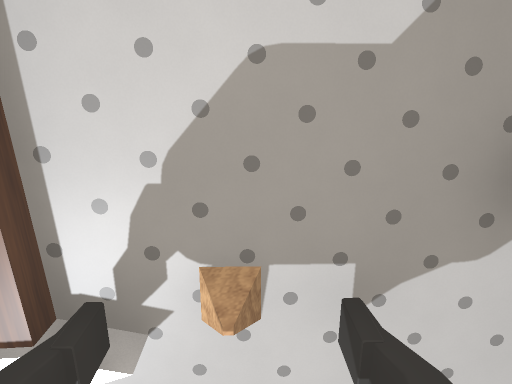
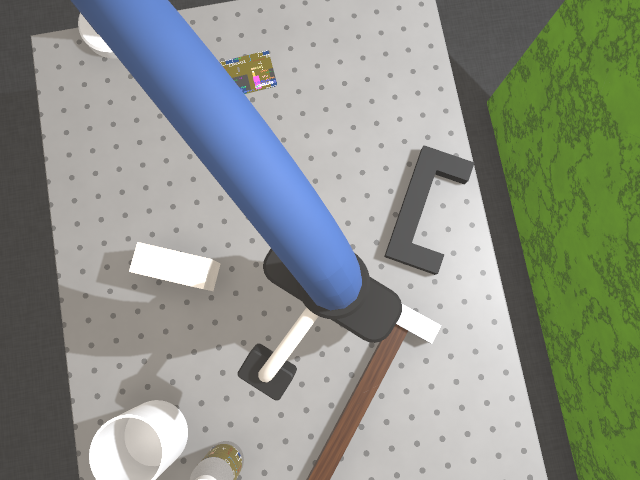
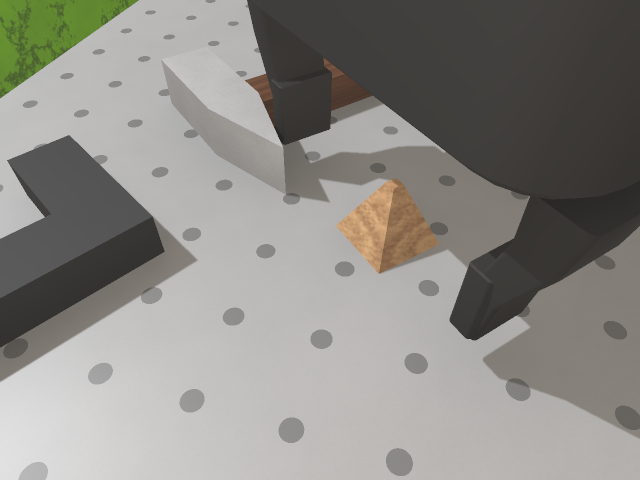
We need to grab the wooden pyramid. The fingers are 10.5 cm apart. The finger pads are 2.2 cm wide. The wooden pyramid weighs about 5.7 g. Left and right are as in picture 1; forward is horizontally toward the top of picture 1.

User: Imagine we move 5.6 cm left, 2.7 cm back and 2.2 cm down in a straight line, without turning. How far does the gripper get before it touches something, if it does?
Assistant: About 0.3 cm
